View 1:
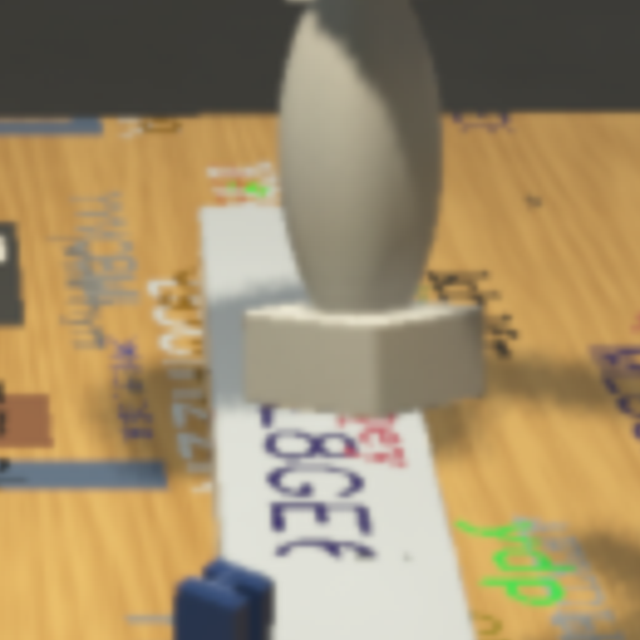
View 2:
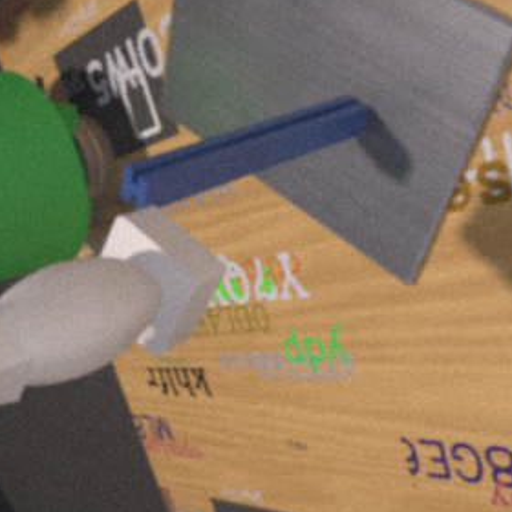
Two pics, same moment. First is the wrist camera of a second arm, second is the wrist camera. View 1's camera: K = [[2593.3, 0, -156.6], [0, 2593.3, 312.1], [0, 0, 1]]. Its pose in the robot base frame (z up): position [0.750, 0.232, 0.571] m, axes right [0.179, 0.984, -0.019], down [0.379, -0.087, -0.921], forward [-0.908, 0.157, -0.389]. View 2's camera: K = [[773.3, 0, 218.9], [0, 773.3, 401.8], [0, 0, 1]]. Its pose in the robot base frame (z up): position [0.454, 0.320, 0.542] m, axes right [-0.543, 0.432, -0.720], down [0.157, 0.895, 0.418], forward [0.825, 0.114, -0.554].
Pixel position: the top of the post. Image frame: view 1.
(225, 574)

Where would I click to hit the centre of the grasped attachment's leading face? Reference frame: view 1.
(363, 400)

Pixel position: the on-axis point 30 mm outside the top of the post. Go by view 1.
(239, 243)

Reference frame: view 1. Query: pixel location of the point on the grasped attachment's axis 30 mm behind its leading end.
(359, 60)

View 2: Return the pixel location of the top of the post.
(130, 190)

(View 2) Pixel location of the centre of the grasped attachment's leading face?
(171, 274)

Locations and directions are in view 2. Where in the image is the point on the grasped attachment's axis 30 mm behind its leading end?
(30, 337)

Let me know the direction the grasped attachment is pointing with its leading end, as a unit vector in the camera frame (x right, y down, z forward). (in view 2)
[0.53, -0.39, 0.76]

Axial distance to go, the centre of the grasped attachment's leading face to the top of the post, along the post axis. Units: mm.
8.8 mm

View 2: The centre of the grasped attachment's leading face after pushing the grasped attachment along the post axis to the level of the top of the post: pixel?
(212, 256)

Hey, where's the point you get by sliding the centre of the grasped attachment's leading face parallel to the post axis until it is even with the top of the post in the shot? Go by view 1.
(358, 488)

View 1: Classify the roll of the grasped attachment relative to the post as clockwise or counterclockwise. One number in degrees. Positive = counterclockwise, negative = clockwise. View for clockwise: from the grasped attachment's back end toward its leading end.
-9

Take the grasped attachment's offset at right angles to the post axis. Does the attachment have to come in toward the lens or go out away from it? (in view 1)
in

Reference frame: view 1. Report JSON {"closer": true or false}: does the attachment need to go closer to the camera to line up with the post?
{"closer": true}

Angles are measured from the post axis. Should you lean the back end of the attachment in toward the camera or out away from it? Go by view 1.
toward

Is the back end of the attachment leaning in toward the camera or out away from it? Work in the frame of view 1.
away

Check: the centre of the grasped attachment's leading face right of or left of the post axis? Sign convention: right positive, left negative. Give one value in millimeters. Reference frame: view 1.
10.9

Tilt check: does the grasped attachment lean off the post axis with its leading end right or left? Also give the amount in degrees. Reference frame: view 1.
Right, 4°

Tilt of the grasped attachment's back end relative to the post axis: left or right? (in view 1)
Left

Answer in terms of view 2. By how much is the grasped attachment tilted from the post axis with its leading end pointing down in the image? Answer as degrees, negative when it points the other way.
1

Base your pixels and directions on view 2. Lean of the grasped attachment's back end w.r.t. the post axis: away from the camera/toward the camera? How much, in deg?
Toward, 16°
